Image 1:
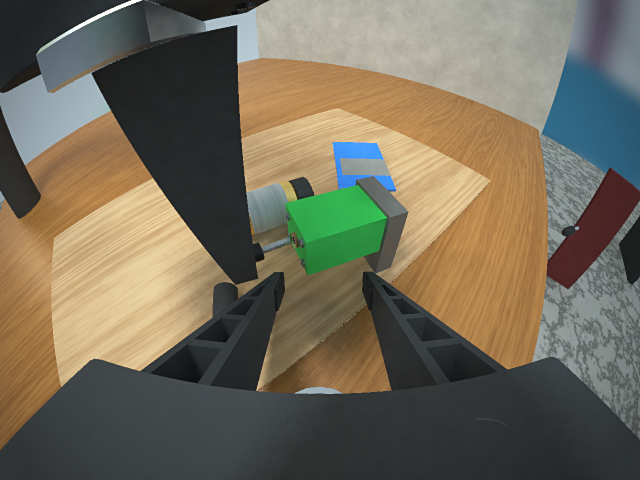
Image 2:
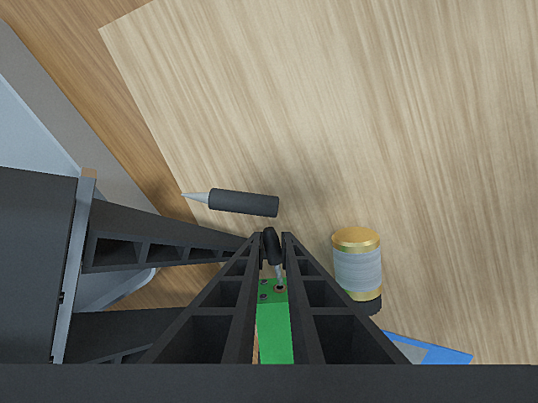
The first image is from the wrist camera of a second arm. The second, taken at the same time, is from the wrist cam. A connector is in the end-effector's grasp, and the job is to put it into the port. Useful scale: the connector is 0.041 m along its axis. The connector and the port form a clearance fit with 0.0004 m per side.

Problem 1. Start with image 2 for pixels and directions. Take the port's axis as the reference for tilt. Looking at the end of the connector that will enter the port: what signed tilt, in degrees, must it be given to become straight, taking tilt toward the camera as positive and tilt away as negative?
3°

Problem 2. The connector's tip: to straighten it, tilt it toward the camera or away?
Toward, by 3°.

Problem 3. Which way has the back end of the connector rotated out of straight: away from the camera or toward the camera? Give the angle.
Toward the camera, 3°

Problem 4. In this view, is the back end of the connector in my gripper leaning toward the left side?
Yes
